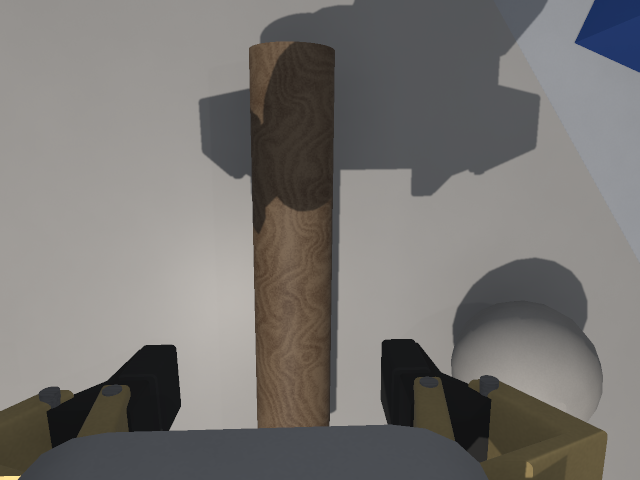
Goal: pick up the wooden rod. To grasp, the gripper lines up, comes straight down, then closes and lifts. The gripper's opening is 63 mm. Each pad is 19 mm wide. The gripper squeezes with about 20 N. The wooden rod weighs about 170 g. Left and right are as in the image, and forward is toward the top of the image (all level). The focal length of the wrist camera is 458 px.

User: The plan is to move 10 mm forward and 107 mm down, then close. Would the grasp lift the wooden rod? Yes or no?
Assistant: Yes

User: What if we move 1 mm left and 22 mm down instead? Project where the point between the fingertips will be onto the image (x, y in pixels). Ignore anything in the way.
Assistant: (280, 343)

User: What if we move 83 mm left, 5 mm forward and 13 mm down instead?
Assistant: (34, 344)
